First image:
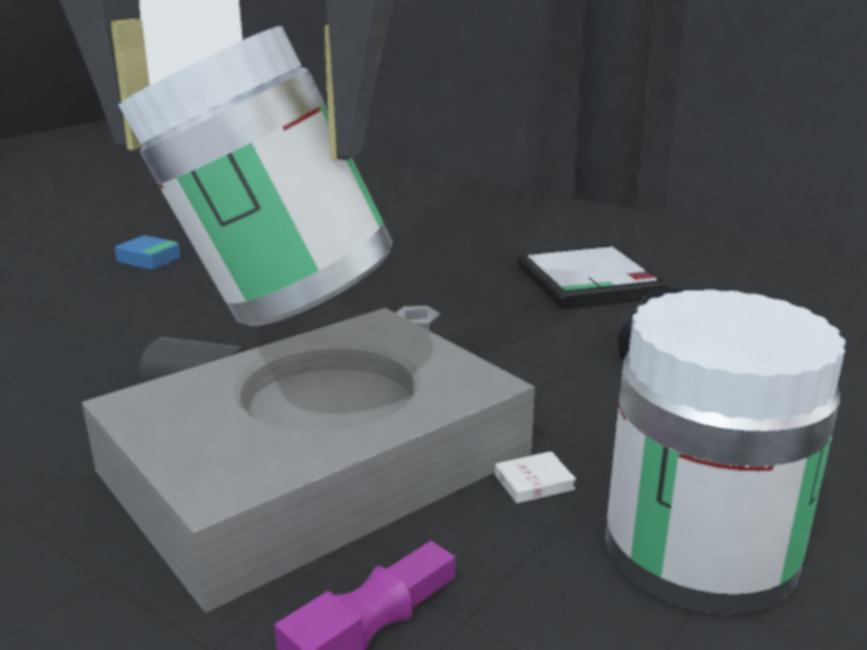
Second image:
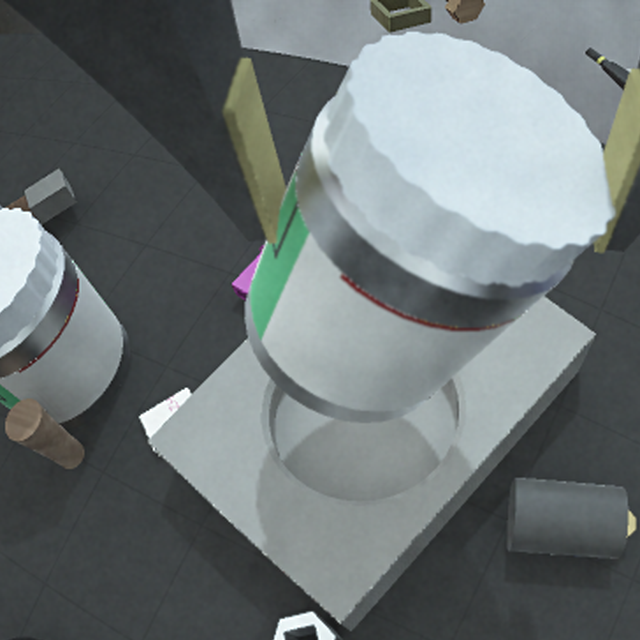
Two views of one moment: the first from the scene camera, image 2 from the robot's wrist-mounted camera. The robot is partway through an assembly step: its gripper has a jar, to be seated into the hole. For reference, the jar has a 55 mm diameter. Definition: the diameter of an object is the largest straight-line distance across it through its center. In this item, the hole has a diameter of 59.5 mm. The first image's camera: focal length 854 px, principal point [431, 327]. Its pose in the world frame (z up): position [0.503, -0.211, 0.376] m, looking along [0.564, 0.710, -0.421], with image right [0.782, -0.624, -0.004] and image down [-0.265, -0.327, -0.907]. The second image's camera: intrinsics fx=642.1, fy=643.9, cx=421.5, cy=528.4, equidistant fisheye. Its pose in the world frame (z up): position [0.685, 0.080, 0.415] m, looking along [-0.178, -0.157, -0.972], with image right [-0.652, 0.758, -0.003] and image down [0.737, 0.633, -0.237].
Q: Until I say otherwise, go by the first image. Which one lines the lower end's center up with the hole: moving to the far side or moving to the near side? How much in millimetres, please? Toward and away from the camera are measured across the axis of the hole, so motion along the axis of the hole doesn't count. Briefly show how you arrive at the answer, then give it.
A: The first image: lower end at [317, 284], hole at [327, 381]
The second image: lower end at [349, 326], hole at [362, 406]
Let g be the gap along the axis, d the offset away from the first image's camera, and s the offset to the right in the first image
s ≈ -1.5 mm
In the first image it looks 31.3 mm out along the axis: 0.88 g + 0.47 d = 31.3
In the second image it looks 20.7 mm out along the axis: 0.43 g - 0.9 d - 0.09 s = 20.7
Solving: g = 38.1 mm, d = -4.7 mm
Final answer: 4.7 mm to the far side

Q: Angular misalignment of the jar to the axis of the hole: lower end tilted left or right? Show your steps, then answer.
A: Lower end at [317, 284]
50 mm back along its center line: [240, 139]
If it were straight, that would be at [306, 126]
The difference has a component of 68.5 px left
At about 3.42 px/mm, that's 68.5 / 3.42 = 20.0 mm
Its tail end leans asin(20.0 / 50) = 24° that way, so its lower end points right
Final answer: right

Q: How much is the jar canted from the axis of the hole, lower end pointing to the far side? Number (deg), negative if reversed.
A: -8
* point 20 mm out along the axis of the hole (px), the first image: [324, 329]
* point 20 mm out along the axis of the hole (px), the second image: [355, 376]
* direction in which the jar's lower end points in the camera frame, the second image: [-0.42, 0.22, 0.88]
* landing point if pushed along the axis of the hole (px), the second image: [362, 391]
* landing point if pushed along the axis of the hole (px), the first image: [323, 389]
